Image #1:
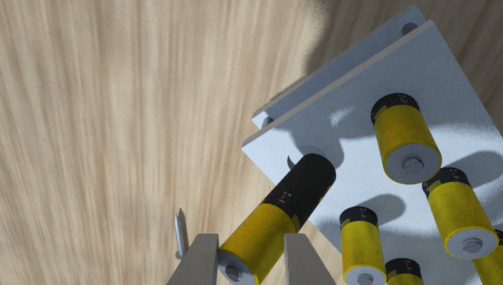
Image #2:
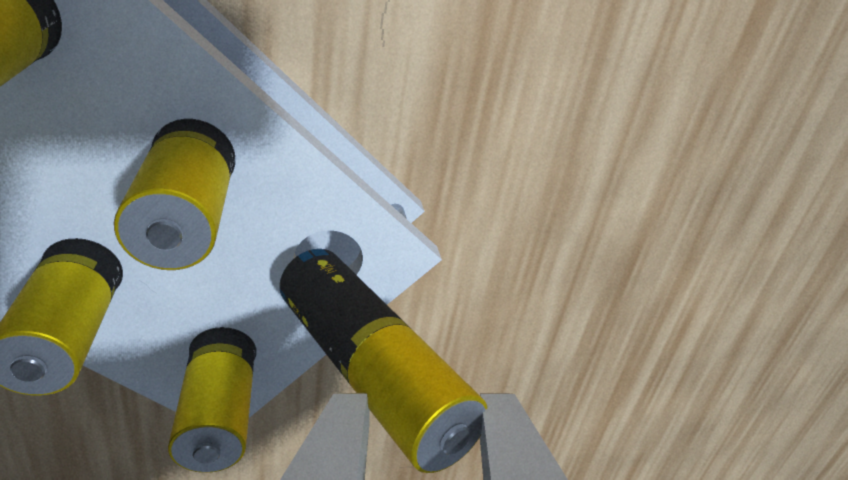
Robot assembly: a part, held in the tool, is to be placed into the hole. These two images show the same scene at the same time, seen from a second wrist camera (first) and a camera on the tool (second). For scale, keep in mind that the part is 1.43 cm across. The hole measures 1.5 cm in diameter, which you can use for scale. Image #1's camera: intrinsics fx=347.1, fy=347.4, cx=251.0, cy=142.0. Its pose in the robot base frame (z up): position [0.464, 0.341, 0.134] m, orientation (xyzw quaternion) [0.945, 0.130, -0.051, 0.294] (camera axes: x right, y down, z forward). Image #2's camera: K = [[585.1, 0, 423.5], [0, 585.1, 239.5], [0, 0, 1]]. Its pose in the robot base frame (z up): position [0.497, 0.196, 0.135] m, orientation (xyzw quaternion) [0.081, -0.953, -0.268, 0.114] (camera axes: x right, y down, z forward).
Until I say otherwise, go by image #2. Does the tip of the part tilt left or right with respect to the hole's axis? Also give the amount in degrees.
Left, 24°
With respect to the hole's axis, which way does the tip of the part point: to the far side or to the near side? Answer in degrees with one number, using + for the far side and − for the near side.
3
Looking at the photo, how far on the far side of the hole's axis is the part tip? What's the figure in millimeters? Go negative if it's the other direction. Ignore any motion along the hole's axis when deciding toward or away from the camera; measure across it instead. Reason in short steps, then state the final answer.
Image #2: tip at x=311, y=278, hole at x=328, y=259
Image #1: tip at x=317, y=170, hole at x=307, y=161
Let g be the gap along the axis, d the offset away from image #2's camera, and s the offset to the right in image #2
s ≈ -3.8 mm
In image #2 it looks 3.6 mm out along the axis: 0.56 g + 0.83 d + 0.02 s = 3.6
In image #1 it looks 2.6 mm out along the axis: 0.59 g - 0.8 d - 0.07 s = 2.6
Solving: g = 5.2 mm, d = 0.9 mm
=> 0.9
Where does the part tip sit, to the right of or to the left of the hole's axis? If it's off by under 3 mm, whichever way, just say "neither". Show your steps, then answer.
Tip at x=311, y=278, hole at x=328, y=259
Gap along the axis ≈ 5.2 mm
Pushed straight in, it lands at x=310, y=264
Its miss has a component of 18.0 px left
Scale that way ≈ 4.67 px/mm
Offset = 18.0 / 4.67 = 3.9 mm
=> Left
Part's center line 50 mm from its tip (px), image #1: x=234, y=271
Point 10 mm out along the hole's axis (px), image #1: x=306, y=178
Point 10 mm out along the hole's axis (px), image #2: x=330, y=287
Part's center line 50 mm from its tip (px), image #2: x=452, y=436
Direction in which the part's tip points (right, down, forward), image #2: [-0.56, -0.43, 0.71]
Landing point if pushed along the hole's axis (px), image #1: x=318, y=161
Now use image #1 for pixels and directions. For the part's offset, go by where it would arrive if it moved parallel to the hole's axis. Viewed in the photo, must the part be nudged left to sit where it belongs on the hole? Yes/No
Yes
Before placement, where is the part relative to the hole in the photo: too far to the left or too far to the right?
It's too far to the right.
